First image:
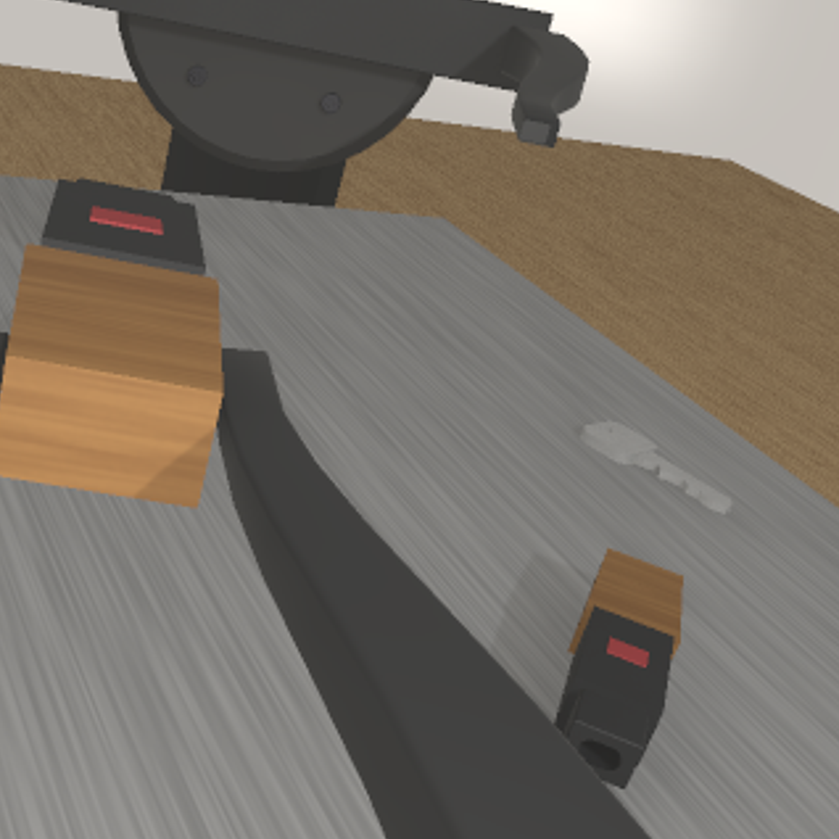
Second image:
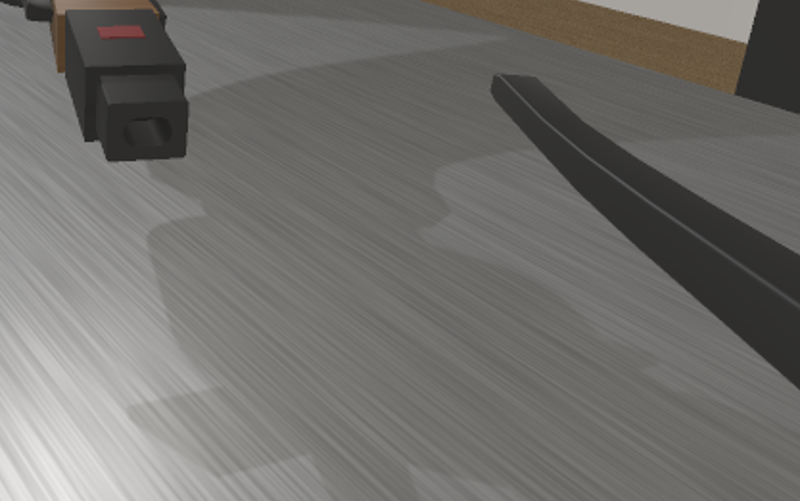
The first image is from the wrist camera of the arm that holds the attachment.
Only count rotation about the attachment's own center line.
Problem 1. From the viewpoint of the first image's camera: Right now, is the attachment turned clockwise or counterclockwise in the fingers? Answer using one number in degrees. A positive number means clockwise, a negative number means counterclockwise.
+6

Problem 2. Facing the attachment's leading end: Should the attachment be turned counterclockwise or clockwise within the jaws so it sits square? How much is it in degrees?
Clockwise, 6°

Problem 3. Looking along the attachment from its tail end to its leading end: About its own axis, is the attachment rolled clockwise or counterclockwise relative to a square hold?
Clockwise

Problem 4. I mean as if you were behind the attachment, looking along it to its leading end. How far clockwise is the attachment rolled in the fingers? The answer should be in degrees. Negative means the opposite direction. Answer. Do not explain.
+6
